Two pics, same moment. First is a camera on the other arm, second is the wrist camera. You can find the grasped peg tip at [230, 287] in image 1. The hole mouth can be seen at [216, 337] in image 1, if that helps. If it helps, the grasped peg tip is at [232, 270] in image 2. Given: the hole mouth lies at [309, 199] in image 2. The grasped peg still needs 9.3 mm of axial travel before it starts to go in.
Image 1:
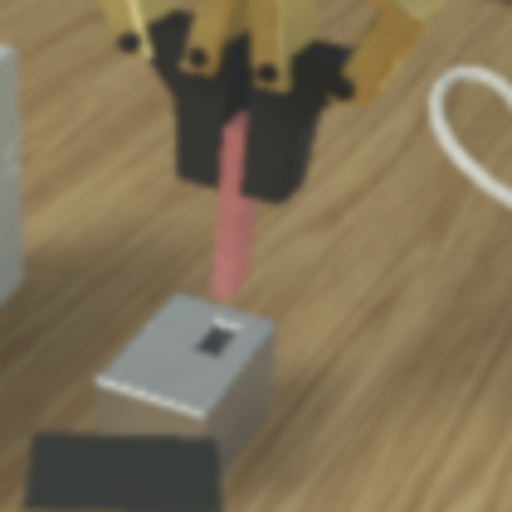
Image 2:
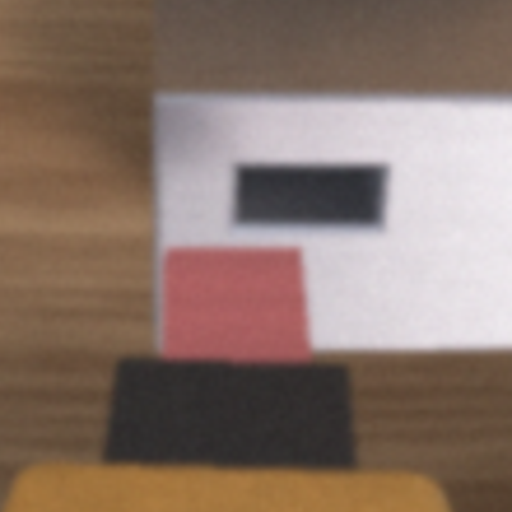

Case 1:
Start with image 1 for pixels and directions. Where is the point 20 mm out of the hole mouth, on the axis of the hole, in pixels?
[220, 259]
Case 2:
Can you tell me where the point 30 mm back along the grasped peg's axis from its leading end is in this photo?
[241, 162]
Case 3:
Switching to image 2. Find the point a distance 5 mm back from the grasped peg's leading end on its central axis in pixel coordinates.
[233, 310]
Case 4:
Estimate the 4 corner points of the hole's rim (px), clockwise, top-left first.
[237, 168], [383, 168], [378, 228], [235, 229]
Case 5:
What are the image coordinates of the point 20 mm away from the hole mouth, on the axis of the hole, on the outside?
[332, 358]
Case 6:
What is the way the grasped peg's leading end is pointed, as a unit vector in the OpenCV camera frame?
[-0.05, -0.55, 0.83]
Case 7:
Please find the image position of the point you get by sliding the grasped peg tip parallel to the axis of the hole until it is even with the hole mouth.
[227, 200]
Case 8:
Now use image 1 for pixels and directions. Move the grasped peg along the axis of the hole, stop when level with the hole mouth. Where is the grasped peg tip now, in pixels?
[227, 323]
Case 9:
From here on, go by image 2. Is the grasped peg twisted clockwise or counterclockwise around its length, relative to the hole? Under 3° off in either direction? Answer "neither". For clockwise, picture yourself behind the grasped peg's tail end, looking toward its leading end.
neither
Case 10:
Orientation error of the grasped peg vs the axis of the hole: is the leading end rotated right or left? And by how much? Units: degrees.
right, 1°
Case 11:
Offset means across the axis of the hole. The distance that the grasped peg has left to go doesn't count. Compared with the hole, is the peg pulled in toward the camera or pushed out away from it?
Pulled in
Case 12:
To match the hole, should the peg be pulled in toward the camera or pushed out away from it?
Pushed out
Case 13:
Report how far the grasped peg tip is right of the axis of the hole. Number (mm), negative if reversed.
-6.4
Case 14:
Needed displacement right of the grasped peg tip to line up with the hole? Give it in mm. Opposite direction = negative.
6.4
